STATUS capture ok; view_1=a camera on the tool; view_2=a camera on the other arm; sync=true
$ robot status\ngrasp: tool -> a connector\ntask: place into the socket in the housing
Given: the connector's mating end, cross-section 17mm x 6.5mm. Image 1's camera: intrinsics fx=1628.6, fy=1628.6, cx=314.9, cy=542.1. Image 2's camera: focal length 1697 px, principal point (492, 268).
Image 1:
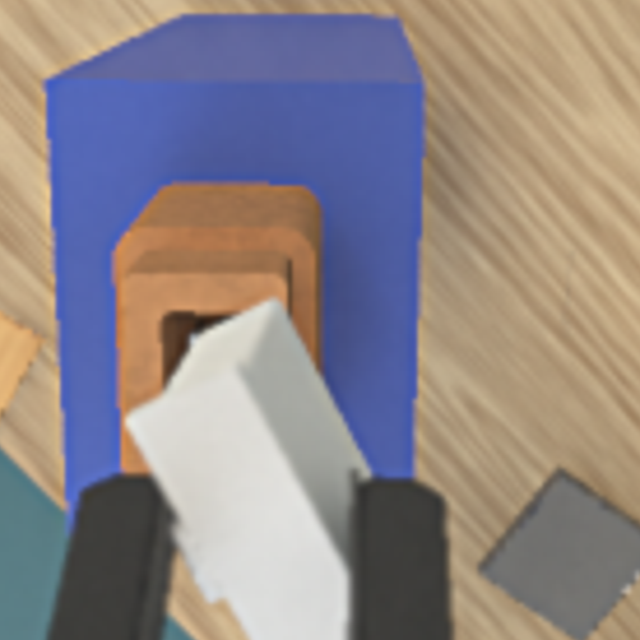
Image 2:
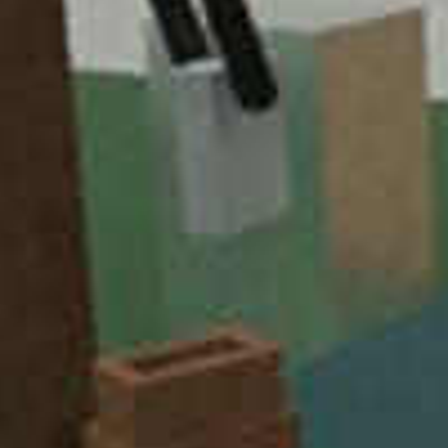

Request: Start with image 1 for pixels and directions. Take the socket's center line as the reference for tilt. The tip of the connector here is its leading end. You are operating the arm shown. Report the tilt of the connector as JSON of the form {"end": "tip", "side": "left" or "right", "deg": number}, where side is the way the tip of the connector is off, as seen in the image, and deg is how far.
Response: {"end": "tip", "side": "right", "deg": 2.8}
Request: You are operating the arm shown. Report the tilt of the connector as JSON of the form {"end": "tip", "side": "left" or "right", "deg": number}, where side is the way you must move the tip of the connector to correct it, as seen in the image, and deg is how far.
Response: {"end": "tip", "side": "left", "deg": 2.8}
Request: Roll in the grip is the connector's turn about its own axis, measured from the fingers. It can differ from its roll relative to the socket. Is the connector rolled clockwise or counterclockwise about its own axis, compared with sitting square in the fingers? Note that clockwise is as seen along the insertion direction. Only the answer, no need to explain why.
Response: Counterclockwise
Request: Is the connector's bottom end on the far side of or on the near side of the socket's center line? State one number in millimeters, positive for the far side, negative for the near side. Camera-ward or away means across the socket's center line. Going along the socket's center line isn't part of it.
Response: -7.1
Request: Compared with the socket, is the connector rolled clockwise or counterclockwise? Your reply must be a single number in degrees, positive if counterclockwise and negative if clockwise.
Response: 28.0
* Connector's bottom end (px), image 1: (293, 423)
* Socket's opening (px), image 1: (206, 417)
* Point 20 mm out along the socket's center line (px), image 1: (180, 497)
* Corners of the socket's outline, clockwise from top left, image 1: (160, 311), (248, 312), (250, 518), (166, 517)
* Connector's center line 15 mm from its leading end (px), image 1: (271, 494)
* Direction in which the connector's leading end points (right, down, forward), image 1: [0.08, -0.35, 0.93]
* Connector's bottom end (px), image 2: (240, 224)
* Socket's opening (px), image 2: (187, 354)
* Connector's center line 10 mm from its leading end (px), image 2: (234, 152)
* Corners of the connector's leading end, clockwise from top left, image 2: (186, 237), (253, 210), (293, 211), (227, 239)
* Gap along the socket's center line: 19.7 mm
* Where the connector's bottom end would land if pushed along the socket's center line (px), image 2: (249, 360)
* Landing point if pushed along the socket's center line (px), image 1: (303, 354)
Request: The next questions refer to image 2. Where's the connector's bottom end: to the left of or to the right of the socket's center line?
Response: Right
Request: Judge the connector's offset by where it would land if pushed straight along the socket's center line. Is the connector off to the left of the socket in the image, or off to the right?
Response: It's off to the right.
